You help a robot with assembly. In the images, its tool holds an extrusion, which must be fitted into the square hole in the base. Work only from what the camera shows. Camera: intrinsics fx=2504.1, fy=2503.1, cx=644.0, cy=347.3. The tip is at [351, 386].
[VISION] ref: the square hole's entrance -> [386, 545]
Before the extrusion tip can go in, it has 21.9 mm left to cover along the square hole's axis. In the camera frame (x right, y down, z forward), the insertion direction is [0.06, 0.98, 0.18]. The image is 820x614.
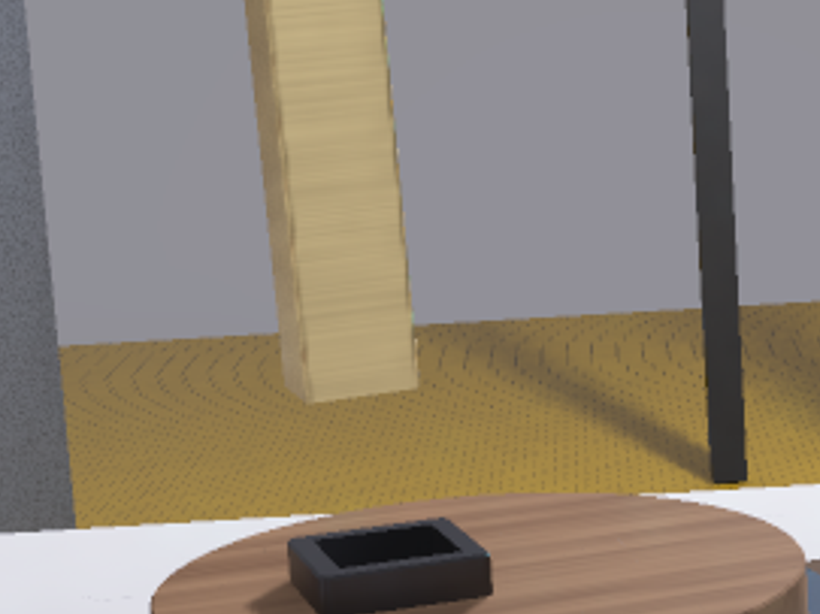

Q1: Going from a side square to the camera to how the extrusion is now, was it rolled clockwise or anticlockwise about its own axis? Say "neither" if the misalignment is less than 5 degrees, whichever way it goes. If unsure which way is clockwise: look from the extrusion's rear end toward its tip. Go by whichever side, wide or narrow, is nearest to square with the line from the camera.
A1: anticlockwise

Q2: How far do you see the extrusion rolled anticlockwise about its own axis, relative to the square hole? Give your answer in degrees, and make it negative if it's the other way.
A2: 0

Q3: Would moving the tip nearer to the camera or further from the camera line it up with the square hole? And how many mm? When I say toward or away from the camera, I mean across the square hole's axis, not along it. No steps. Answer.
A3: further, 0.6 mm

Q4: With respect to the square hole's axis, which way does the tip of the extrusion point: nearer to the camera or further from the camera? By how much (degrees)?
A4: 0 degrees

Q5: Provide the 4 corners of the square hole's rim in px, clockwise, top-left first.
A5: [312, 540], [431, 524], [463, 551], [339, 568]

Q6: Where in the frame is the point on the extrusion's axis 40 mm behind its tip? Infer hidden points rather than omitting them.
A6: [320, 79]

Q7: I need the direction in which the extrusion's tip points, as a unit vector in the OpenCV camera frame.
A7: [0.08, 0.98, 0.18]

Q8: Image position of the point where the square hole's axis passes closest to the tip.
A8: [374, 383]

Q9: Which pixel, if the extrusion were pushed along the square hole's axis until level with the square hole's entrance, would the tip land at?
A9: [364, 548]
